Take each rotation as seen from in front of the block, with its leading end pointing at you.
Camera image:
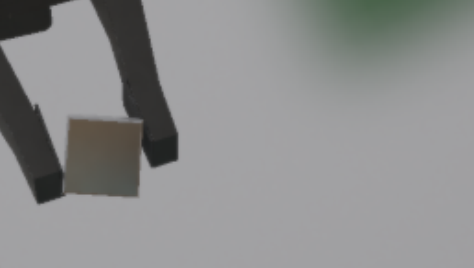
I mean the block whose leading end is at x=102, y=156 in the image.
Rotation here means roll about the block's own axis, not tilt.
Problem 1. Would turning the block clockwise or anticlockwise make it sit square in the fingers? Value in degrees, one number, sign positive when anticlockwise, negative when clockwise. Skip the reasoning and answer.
20
